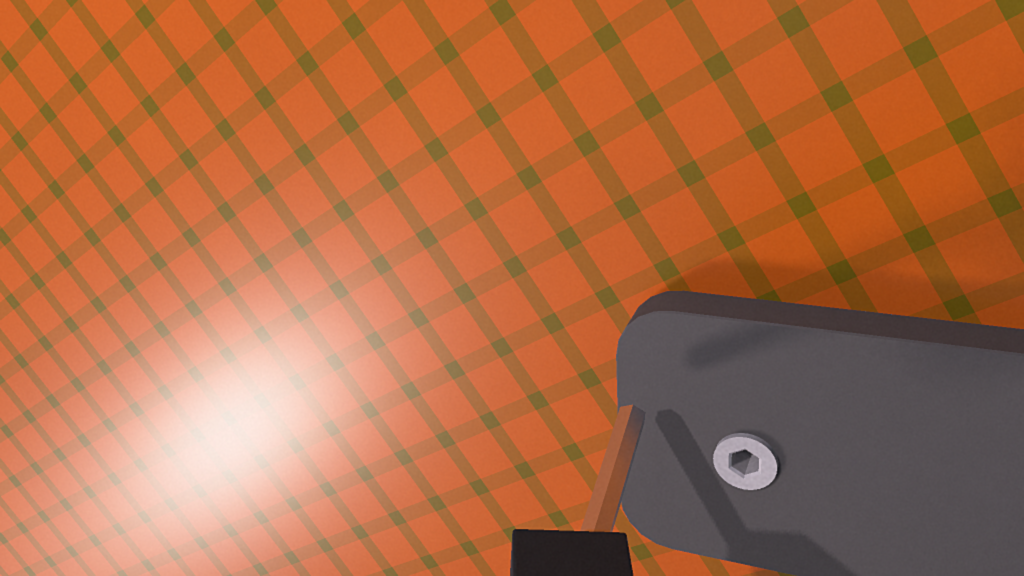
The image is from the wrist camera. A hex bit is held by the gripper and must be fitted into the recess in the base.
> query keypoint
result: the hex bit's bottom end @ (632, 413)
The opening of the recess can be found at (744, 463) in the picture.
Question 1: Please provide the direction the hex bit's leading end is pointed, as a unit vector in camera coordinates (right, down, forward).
[0.31, -0.63, 0.71]
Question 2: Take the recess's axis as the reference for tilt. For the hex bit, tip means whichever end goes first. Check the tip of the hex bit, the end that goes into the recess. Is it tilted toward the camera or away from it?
Toward the camera
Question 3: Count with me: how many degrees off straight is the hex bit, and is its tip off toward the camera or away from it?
12 degrees, toward the camera.
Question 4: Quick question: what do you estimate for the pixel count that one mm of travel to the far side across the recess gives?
4.6
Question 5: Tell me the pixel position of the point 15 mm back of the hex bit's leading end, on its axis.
(611, 481)
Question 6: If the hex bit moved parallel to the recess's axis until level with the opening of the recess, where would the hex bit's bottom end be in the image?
(644, 390)
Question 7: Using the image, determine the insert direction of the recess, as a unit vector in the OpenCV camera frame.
[0.38, -0.43, 0.82]
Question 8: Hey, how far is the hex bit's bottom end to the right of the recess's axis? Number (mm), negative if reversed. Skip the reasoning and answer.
-20.4
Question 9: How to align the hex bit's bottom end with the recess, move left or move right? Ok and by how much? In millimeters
20.4 mm right
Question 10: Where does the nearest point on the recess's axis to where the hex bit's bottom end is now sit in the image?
(736, 489)
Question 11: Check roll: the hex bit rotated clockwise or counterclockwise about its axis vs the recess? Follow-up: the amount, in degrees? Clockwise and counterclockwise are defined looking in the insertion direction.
7° clockwise
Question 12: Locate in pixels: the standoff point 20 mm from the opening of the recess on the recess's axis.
(720, 537)
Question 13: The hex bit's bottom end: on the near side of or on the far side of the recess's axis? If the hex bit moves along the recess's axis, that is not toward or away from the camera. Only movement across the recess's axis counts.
Near side
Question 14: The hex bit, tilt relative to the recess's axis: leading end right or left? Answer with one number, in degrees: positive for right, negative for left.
-7
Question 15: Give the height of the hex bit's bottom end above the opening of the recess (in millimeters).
7.4
